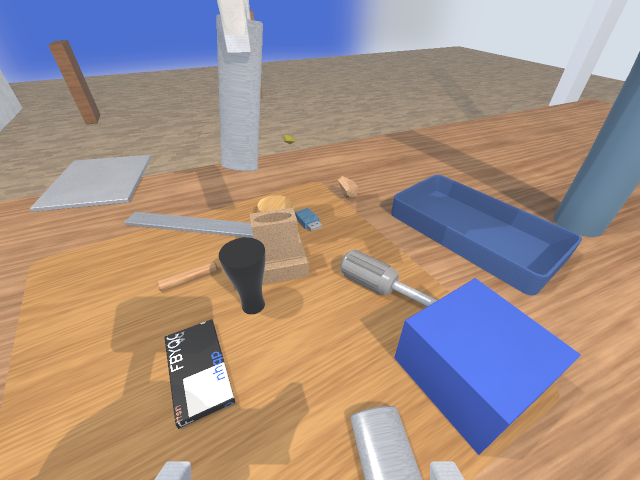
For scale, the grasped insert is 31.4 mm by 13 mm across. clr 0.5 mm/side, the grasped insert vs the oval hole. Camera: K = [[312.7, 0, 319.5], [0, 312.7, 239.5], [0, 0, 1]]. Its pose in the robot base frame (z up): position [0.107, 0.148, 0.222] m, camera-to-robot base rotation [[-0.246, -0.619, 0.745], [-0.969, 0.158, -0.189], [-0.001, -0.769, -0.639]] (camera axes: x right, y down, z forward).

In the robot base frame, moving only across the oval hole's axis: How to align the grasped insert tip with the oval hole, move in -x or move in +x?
-x

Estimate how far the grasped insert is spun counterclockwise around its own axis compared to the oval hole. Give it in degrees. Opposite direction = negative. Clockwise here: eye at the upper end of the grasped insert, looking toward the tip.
-10

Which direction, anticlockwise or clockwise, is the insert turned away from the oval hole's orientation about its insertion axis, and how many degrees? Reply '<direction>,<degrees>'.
clockwise,10

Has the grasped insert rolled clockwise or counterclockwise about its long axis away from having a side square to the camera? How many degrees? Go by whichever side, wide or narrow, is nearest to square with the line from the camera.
Clockwise, 7°

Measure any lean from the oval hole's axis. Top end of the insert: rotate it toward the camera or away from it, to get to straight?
Toward

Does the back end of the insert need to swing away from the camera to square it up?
No

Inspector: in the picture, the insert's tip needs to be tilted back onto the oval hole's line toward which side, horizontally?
Right

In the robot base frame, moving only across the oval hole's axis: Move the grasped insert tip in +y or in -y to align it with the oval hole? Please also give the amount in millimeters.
-y, 22 mm

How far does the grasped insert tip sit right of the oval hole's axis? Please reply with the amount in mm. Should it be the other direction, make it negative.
-22

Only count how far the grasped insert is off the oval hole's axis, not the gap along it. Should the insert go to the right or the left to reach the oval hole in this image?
The right

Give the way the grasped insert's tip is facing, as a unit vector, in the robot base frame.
[-0.05, 0.16, -0.99]

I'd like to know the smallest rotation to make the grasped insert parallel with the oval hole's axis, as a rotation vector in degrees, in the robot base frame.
[-9, -3, 0]

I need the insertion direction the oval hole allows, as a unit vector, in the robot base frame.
[0.00, 0.00, -1.00]

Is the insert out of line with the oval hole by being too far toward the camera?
No

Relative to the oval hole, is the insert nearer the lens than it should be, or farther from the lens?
Farther

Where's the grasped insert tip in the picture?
(239, 168)

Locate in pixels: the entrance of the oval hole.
(273, 217)

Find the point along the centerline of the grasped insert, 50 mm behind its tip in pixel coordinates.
(239, 109)

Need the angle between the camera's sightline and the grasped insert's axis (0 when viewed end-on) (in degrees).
67°

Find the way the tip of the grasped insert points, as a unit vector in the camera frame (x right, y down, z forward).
[-0.15, 0.81, 0.56]

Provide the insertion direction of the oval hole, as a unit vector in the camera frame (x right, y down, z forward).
[0.00, 0.77, 0.64]

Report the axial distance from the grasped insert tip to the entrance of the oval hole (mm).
32 mm

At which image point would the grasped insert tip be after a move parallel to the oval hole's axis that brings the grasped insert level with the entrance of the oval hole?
(245, 198)

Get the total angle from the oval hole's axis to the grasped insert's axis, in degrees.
10°
